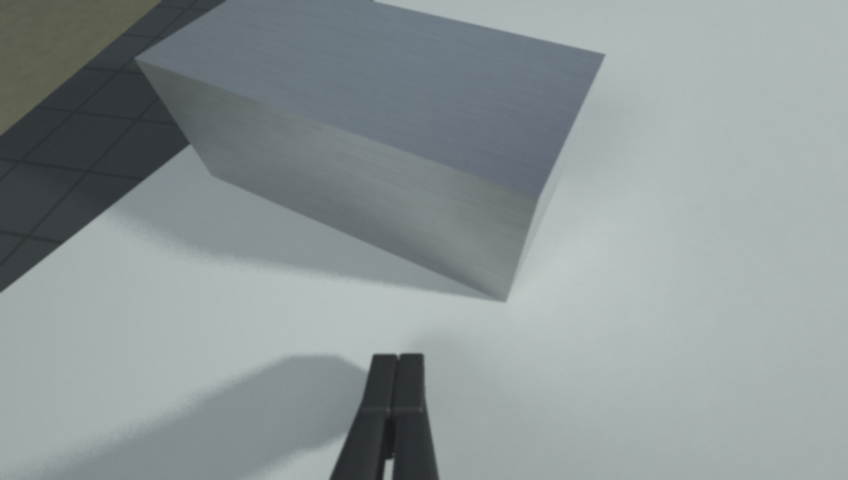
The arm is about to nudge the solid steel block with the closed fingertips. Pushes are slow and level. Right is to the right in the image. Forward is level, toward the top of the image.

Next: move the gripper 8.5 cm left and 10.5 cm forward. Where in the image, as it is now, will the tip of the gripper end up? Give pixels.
[211, 132]

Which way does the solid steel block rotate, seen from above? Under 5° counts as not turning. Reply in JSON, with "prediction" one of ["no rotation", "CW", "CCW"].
{"prediction": "CW"}

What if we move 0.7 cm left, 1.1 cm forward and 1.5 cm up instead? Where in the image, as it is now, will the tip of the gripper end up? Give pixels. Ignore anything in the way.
[368, 317]

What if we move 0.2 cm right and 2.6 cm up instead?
[400, 341]

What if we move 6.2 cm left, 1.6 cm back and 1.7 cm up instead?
[116, 427]

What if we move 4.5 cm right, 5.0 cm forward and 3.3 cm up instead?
[557, 160]

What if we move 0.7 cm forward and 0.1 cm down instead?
[400, 353]
